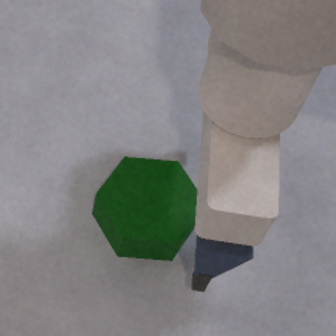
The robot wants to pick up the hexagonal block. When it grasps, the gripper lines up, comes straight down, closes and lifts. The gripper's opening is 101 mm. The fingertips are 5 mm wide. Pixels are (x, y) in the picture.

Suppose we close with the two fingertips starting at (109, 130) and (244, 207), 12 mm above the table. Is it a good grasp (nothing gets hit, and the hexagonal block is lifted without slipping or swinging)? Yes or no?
No
